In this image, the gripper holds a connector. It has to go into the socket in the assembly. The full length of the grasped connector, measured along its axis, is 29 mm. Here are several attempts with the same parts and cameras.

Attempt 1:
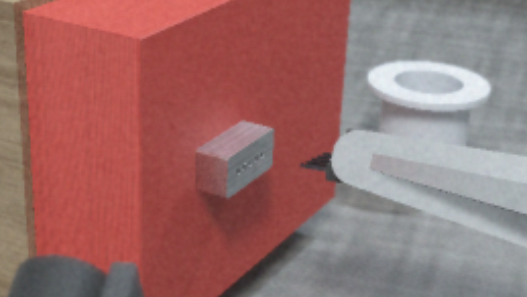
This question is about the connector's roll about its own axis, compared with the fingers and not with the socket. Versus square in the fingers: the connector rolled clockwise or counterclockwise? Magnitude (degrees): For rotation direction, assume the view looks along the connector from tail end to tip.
21° counterclockwise

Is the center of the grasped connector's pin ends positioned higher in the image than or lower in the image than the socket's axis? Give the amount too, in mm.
4 mm higher

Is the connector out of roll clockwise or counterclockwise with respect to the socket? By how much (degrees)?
7° clockwise

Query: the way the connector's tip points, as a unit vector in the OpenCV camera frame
[-0.89, -0.17, 0.42]

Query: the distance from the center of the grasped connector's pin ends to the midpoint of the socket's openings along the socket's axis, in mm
9

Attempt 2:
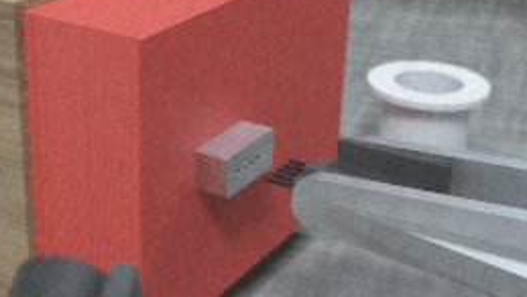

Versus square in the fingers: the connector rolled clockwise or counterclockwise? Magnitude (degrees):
0°

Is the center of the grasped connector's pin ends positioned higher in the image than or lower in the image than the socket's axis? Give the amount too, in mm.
0 mm

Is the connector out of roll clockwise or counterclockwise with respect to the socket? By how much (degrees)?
0°

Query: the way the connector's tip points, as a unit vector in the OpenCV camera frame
[-0.89, -0.26, 0.37]

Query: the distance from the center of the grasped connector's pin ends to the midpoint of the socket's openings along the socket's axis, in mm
6

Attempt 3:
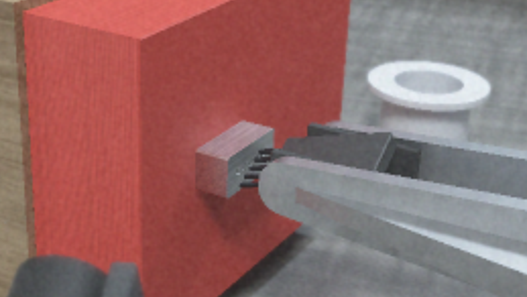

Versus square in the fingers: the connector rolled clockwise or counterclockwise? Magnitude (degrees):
21° counterclockwise

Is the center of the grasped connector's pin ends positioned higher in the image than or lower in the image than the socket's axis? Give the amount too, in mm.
1 mm lower

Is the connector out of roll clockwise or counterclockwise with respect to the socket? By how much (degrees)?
21° counterclockwise

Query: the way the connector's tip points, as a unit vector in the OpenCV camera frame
[-0.87, 0.01, 0.49]

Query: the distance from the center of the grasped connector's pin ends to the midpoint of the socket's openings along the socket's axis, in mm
1
